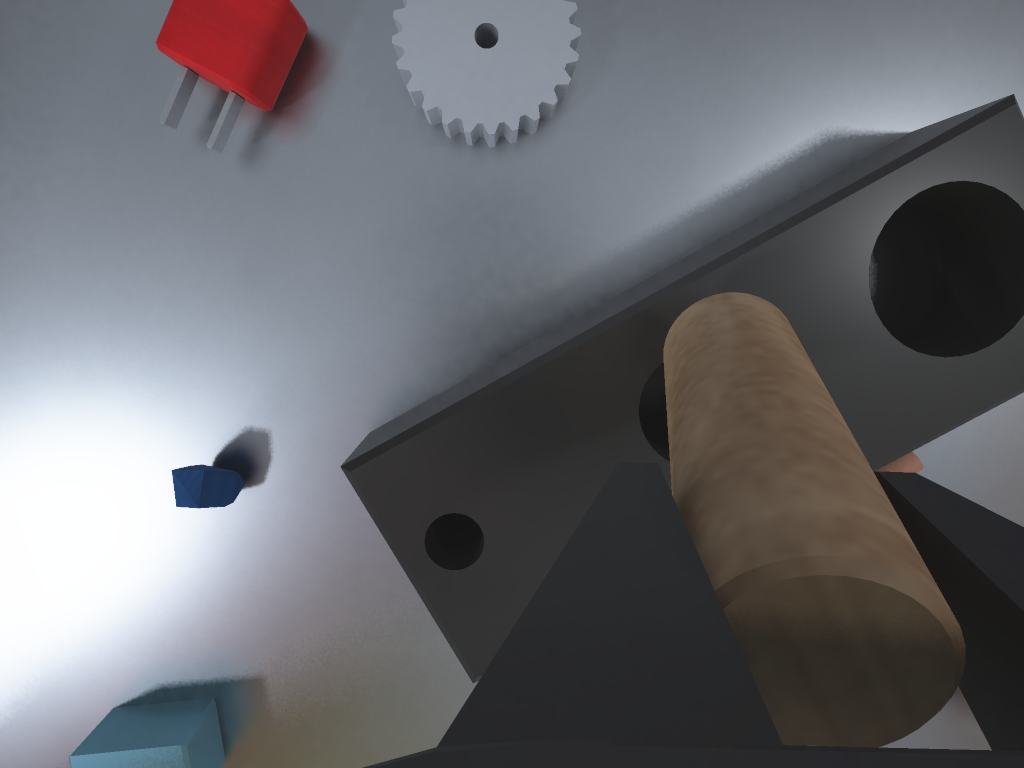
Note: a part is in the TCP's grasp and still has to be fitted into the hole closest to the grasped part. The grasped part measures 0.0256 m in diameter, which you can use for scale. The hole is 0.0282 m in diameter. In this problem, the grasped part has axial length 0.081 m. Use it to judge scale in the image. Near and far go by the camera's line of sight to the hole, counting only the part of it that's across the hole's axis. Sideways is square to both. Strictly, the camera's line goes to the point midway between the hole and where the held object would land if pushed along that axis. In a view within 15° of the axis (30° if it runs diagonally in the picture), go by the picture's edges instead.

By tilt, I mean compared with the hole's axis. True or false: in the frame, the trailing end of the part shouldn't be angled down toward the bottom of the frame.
True

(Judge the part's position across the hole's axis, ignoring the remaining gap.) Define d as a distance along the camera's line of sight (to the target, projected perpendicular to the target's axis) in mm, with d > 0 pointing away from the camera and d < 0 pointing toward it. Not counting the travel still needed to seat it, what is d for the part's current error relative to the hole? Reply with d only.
-6.1

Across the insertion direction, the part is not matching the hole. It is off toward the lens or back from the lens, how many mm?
Toward the lens, 6.1 mm.

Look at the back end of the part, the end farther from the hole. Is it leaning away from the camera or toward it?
Toward it

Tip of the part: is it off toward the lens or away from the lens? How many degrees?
Away from the lens, 4.0°

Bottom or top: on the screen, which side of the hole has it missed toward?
top

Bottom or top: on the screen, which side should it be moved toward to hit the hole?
bottom
